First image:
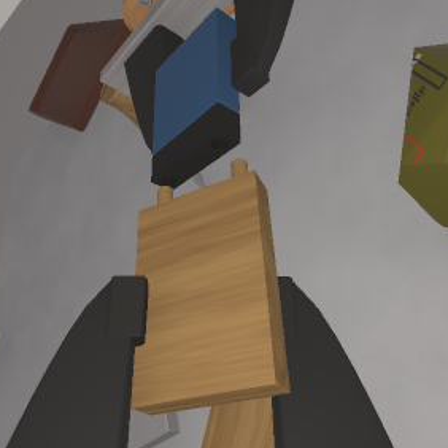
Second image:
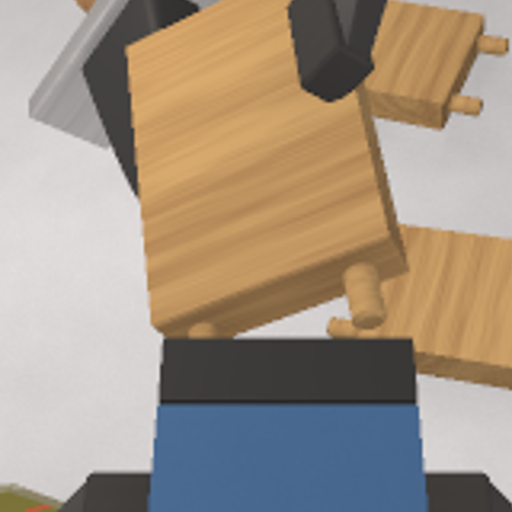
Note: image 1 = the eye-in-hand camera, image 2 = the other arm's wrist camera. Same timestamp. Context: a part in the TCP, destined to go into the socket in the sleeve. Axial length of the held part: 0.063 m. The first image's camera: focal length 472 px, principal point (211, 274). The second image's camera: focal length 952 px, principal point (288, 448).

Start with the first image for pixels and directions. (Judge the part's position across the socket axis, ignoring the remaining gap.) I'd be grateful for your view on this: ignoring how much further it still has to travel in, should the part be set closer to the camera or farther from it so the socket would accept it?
closer
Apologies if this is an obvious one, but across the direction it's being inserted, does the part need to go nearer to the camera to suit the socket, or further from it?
nearer
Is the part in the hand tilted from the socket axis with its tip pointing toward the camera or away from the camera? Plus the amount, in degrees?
9 degrees away
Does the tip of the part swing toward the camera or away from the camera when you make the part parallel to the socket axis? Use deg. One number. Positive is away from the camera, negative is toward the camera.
-9
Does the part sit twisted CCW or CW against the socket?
It sits twisted 24° CW.
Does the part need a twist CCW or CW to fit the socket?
It needs a 24° twist CCW.
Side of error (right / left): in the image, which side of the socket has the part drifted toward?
Right
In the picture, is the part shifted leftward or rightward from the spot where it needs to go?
It's shifted rightward.
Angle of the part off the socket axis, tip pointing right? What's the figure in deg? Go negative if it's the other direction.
-1
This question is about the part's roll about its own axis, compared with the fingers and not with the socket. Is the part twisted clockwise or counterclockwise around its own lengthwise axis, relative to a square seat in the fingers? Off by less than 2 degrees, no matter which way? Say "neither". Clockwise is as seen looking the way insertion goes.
Counterclockwise
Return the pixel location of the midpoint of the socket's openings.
(192, 164)
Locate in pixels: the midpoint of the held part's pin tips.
(201, 176)
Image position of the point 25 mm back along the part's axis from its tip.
(202, 252)
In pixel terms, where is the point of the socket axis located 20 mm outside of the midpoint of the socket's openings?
(192, 229)
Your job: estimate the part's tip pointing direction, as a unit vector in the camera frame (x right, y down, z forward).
[-0.03, -0.87, 0.49]
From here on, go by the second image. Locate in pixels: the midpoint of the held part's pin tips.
(287, 352)
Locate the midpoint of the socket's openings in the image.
(288, 356)
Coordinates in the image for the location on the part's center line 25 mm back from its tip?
(263, 203)
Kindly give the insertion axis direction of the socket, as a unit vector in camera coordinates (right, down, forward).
[0.00, 0.86, -0.52]
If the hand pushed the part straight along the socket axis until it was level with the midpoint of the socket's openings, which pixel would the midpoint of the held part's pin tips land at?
(287, 370)
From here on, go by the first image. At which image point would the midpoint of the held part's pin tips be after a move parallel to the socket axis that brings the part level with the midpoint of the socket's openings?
(201, 167)
